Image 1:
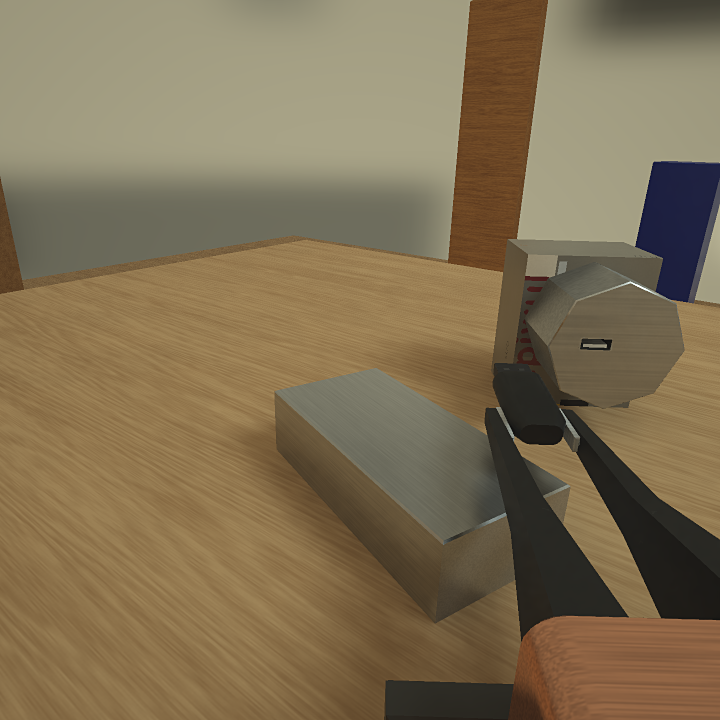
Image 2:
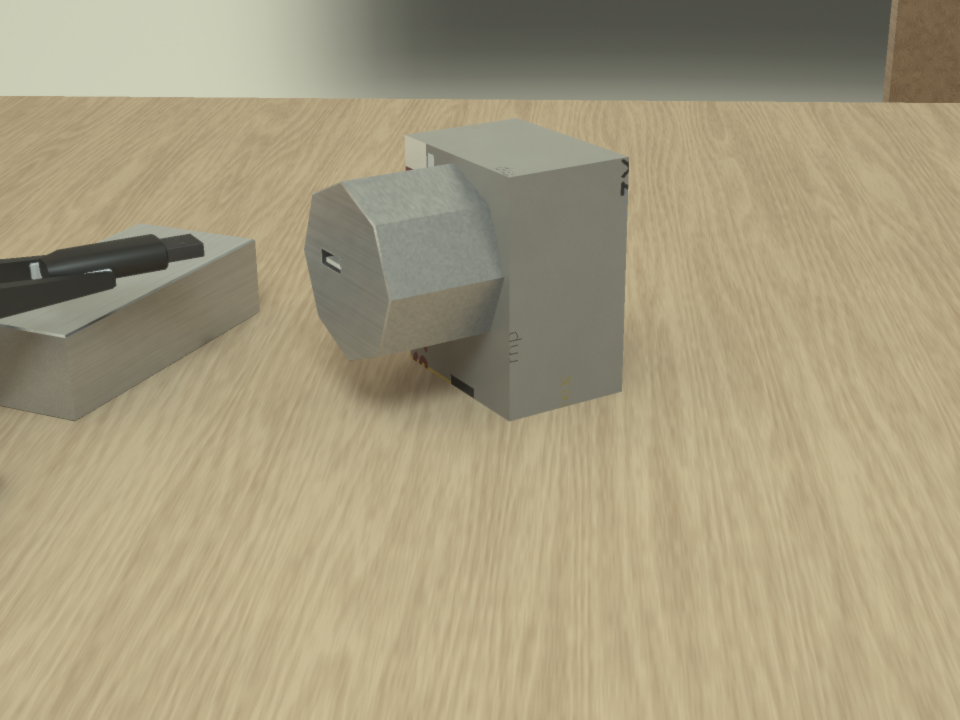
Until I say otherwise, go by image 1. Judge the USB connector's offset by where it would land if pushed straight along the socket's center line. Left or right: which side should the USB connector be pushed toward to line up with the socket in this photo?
right

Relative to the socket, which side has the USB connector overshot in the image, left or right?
Left

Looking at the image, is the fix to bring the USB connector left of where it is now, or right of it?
The fix is to bring it right.

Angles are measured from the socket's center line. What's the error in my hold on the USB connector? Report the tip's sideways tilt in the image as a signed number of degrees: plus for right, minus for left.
2°

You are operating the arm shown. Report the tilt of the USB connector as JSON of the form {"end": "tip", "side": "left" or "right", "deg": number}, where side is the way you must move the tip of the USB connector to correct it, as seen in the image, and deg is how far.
{"end": "tip", "side": "left", "deg": 2}

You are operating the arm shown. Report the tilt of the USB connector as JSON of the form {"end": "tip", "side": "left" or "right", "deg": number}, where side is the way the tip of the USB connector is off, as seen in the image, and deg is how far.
{"end": "tip", "side": "right", "deg": 2}
